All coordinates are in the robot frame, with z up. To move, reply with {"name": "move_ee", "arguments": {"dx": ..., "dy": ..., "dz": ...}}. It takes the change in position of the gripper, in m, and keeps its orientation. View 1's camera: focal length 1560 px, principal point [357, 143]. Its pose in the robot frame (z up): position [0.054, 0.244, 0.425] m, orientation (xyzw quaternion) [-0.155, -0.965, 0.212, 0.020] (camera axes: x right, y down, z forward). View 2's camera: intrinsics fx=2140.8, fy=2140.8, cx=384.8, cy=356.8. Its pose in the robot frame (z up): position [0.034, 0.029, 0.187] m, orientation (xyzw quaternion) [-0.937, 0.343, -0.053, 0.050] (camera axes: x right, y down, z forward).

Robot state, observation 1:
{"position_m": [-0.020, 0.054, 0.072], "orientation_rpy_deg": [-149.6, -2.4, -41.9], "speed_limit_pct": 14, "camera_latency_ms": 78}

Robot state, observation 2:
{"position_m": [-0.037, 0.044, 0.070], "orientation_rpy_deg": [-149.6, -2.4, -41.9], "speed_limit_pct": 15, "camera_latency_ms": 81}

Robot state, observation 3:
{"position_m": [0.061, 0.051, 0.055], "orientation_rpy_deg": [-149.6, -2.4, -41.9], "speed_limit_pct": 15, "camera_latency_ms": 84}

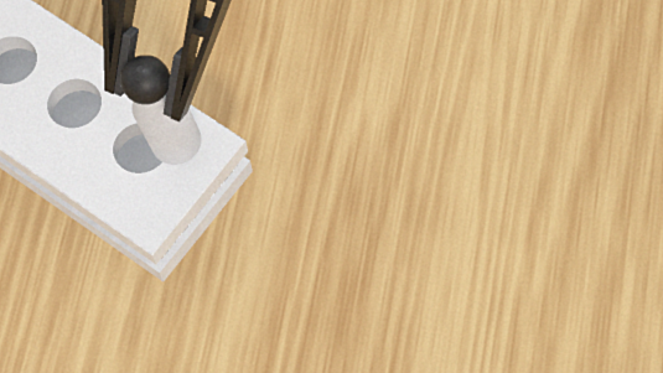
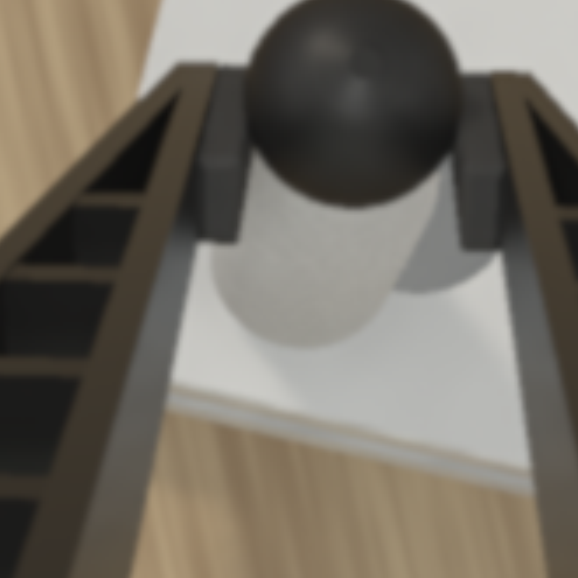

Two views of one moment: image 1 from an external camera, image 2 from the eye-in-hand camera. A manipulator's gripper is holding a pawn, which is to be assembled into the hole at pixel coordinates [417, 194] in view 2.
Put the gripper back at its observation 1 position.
{"name": "move_ee", "arguments": {"dx": -0.081, "dy": 0.003, "dz": 0.017}}
